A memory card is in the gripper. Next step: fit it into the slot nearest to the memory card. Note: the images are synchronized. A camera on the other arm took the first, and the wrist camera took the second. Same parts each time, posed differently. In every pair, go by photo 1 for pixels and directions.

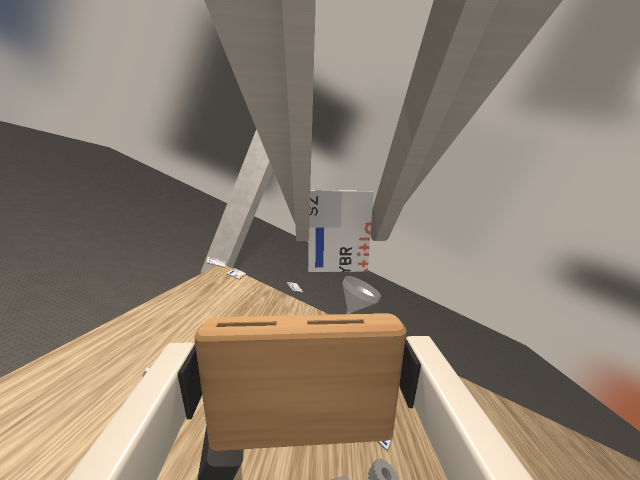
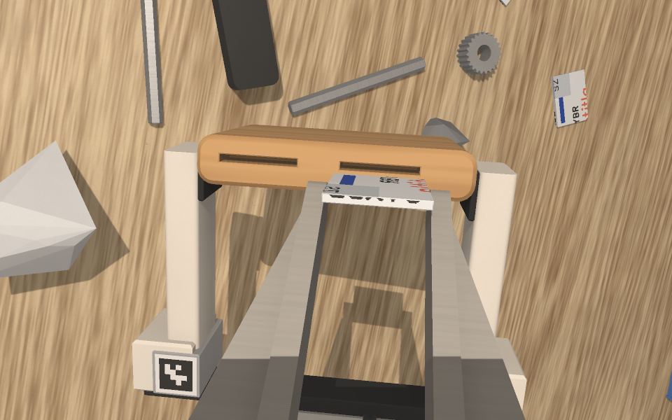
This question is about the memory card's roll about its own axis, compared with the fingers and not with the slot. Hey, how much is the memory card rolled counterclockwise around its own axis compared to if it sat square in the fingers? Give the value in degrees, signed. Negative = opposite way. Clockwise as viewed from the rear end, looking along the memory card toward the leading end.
0
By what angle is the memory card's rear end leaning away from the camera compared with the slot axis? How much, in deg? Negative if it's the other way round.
0
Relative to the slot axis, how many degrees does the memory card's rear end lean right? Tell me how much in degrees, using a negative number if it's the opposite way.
0
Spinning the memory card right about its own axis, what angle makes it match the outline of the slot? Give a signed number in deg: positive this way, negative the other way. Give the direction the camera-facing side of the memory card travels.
0
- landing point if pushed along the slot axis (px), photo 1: (335, 321)

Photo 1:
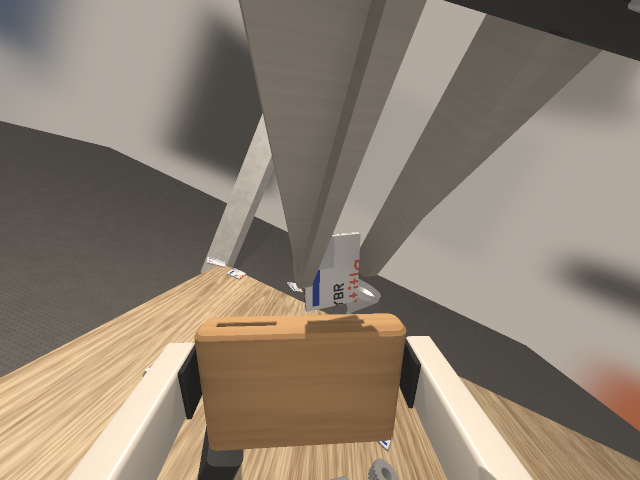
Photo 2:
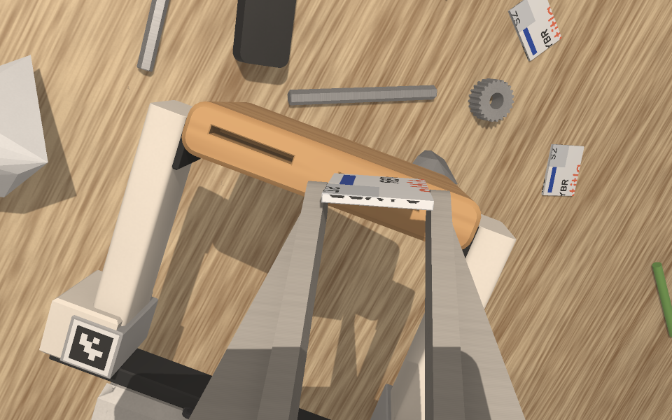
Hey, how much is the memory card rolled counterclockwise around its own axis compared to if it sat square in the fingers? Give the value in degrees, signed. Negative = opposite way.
0
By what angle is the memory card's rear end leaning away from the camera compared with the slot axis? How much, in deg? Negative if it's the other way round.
-2
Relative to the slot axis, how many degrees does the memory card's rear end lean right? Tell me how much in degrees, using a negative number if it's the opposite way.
-1
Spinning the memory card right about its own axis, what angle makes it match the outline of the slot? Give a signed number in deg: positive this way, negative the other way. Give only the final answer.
-17
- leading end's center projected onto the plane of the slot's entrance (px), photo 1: (331, 316)

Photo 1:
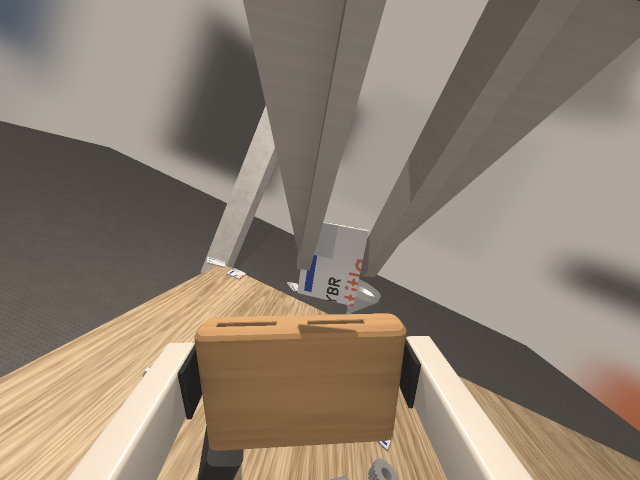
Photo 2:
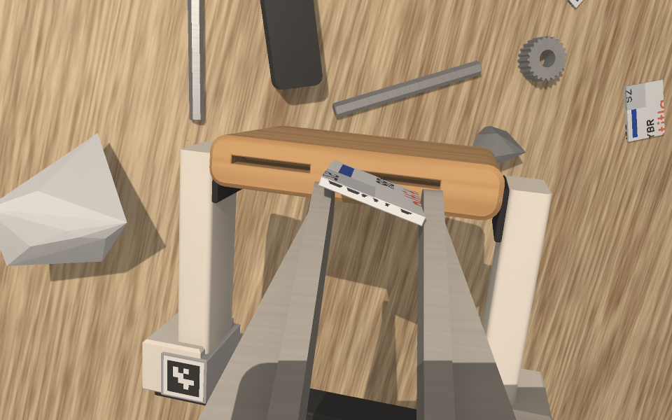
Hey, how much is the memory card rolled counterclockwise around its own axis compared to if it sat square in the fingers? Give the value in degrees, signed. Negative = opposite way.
-18
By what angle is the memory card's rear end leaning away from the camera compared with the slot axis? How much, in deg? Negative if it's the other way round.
1
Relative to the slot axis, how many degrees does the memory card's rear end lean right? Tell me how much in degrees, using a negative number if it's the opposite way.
8
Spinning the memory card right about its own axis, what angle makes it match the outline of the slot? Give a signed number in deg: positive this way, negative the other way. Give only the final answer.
16
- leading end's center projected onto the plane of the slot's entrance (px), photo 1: (324, 320)
